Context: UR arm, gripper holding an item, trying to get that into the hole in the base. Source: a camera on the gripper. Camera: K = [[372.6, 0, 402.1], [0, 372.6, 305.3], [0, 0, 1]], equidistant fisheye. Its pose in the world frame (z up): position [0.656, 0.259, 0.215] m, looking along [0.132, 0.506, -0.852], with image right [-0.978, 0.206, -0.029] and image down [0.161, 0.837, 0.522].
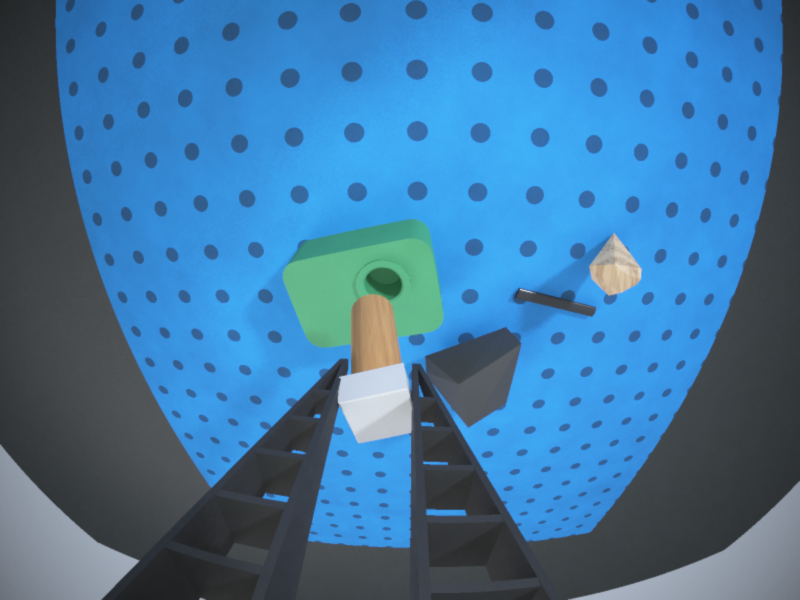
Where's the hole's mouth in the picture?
(383, 285)
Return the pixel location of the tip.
(372, 312)
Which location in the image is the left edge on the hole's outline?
(364, 282)
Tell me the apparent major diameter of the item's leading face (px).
42
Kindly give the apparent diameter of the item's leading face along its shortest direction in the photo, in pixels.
35
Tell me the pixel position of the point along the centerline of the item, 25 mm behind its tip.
(374, 344)
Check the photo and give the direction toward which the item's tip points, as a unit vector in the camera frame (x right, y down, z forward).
[-0.11, -0.53, 0.84]
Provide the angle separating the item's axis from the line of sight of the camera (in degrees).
33
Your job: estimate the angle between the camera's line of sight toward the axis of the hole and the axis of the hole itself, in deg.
29
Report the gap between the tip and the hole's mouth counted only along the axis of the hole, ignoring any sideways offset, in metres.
0.0276
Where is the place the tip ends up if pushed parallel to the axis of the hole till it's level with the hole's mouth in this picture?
(377, 285)
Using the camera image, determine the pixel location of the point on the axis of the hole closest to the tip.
(378, 312)
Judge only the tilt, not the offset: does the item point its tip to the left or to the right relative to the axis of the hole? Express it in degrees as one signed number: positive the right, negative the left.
-8
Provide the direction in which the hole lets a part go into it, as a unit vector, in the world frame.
[0.00, 0.00, -1.00]
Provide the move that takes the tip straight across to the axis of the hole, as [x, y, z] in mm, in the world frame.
[-3.2, 0.6, 0.0]
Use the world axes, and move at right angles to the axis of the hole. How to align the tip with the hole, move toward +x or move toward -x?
-x
